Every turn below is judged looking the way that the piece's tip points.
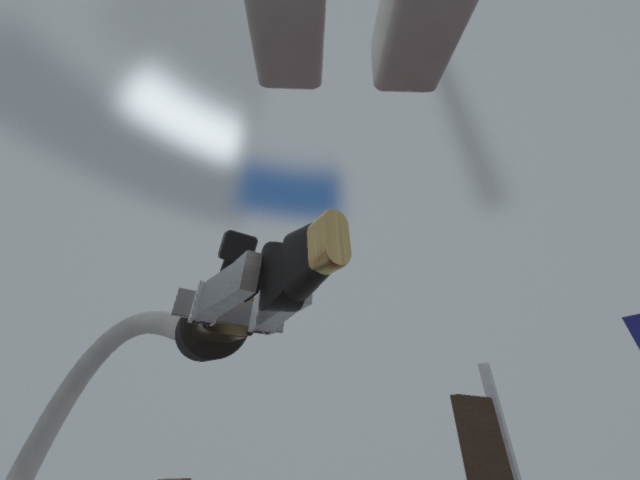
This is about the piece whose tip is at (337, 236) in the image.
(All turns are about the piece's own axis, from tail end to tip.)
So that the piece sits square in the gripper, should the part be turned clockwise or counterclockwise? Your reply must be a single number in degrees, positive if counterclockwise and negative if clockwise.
8.5

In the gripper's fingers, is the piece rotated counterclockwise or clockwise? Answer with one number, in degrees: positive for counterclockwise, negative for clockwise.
-8.5
